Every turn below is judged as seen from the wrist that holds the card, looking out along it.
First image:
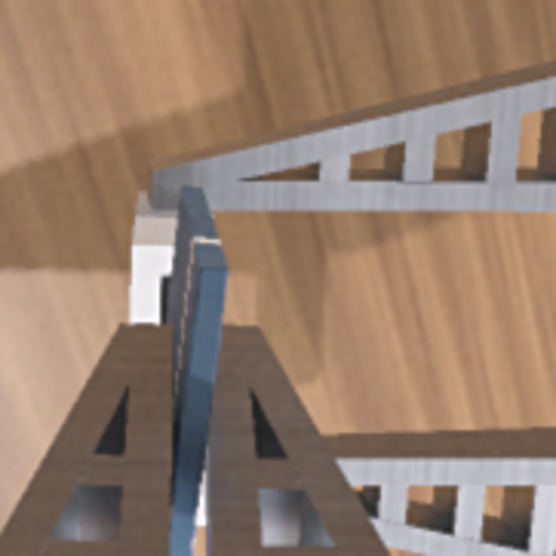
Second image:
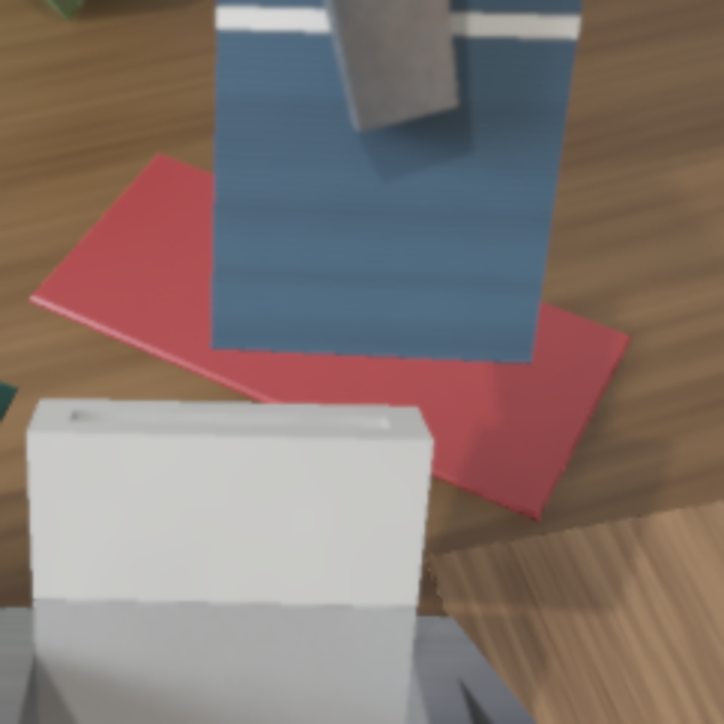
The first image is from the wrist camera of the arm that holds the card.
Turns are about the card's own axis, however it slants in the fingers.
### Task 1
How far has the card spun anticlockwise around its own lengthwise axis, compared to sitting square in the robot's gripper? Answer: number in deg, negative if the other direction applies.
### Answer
-5
